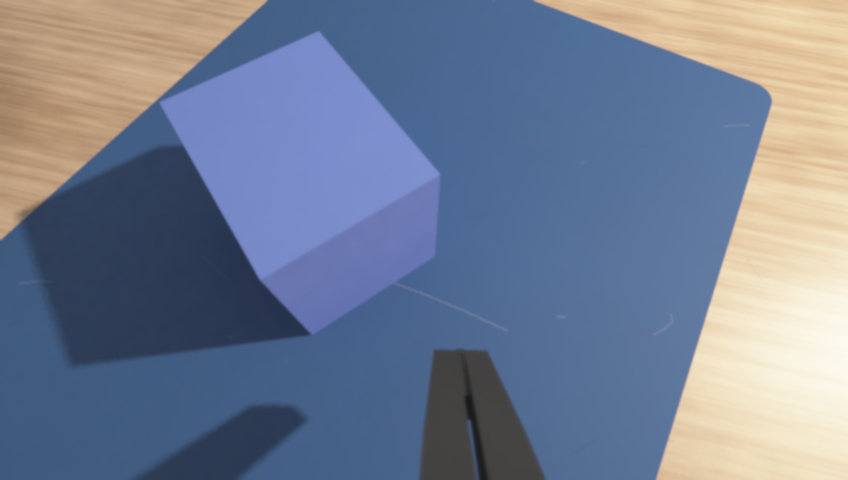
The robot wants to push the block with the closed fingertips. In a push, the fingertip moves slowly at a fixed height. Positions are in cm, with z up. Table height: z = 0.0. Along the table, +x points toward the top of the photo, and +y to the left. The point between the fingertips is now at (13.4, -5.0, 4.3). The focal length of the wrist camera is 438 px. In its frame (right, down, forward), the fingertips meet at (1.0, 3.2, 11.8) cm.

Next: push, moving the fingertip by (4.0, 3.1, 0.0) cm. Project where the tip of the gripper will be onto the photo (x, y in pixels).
(354, 225)

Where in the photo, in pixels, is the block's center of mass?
(315, 189)

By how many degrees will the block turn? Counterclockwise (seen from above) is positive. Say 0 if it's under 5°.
0

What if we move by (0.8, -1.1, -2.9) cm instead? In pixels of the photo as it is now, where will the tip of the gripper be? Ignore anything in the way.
(484, 351)

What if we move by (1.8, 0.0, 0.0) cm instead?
(457, 296)

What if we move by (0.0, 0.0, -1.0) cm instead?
(457, 365)

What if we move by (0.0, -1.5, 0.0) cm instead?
(514, 359)

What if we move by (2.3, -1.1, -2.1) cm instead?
(485, 301)
